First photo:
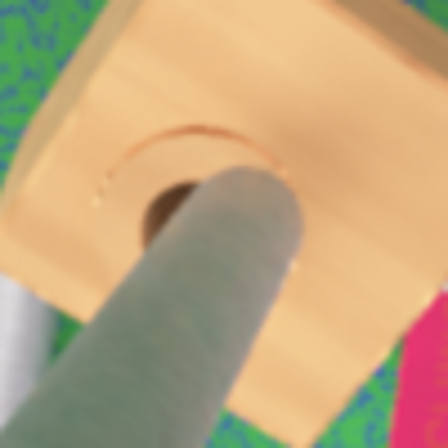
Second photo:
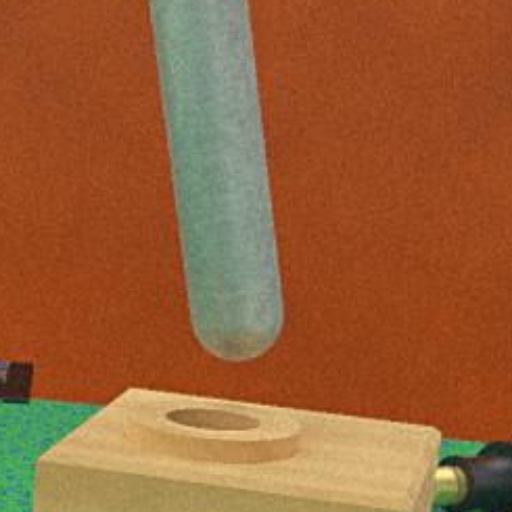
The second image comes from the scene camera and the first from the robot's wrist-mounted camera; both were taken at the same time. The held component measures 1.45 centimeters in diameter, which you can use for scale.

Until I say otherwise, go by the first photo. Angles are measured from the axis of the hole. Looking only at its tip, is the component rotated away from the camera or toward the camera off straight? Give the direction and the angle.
Away from the camera, 4°
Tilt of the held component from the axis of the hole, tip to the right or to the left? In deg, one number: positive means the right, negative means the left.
12
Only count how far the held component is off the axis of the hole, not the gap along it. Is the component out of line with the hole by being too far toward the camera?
Yes
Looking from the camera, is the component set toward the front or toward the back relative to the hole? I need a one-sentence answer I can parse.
It is set toward the front.
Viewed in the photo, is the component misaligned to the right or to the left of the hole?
Right
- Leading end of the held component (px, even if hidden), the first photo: [254, 209]
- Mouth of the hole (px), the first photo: [197, 234]
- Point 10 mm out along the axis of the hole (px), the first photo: [197, 264]
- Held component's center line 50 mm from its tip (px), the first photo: [151, 370]
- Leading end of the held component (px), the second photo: [242, 358]
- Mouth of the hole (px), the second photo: [213, 419]
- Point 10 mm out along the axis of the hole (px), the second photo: [219, 356]
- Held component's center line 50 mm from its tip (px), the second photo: [202, 32]
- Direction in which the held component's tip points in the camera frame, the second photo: [0.15, 0.93, 0.33]
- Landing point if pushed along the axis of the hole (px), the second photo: [237, 410]
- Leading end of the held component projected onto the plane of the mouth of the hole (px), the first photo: [251, 187]
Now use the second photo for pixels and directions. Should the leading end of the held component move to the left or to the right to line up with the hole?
Left
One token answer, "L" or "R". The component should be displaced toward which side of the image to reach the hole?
L
